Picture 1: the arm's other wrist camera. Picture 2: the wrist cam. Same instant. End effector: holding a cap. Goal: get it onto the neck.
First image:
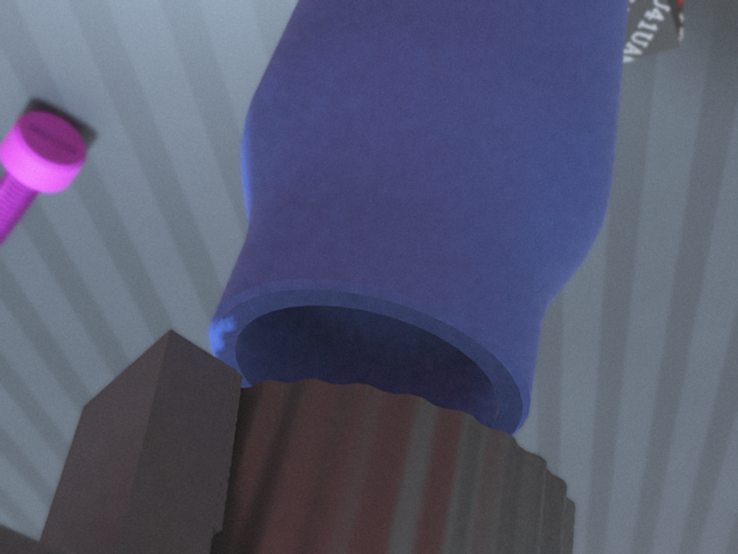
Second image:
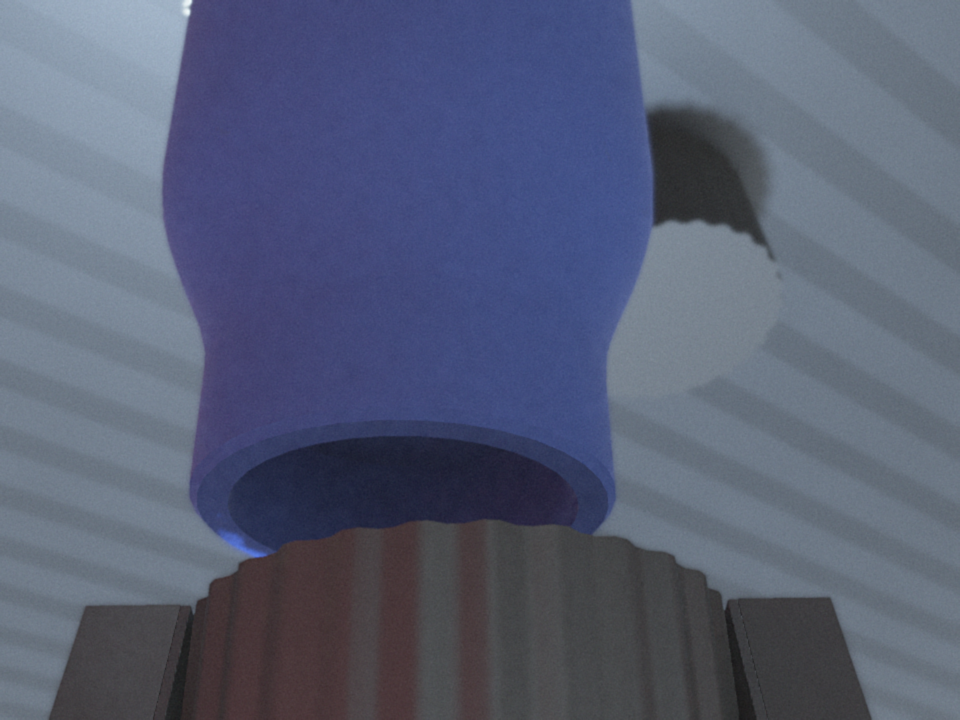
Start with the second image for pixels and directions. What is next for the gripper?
Swing the cap's back end 2° to the far side, pivoting on its leading end. Shift the cap 5.3 mm left. Then slide it straight on.
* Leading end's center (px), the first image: (371, 488)
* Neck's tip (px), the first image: (364, 385)
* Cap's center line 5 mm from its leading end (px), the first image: (363, 528)
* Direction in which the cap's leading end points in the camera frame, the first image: [0.21, -0.77, 0.60]
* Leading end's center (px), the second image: (460, 629)
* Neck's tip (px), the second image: (404, 514)
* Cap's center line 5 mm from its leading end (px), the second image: (461, 683)
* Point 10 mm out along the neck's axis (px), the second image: (402, 615)
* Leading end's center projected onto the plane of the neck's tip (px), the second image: (459, 514)
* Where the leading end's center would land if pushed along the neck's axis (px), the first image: (392, 406)
